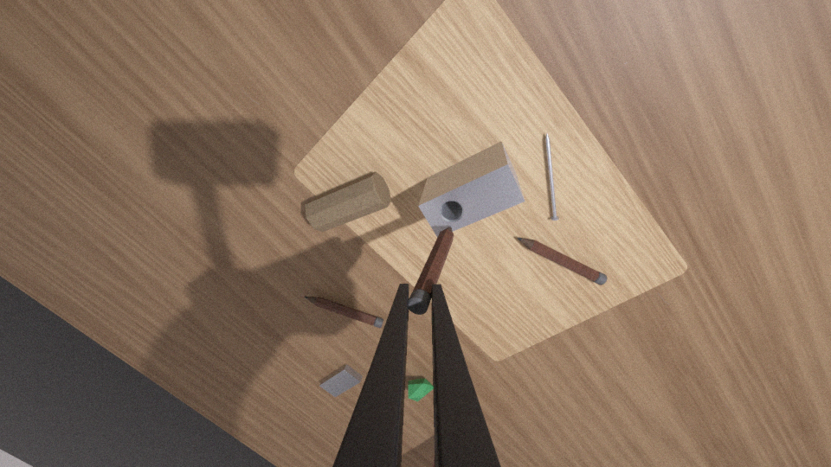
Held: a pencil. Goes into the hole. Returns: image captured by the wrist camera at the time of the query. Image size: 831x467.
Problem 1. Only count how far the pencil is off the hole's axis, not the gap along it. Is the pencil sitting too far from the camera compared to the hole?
Yes
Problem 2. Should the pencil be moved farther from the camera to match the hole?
No
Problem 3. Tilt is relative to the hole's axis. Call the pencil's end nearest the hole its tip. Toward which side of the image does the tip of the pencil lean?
Right
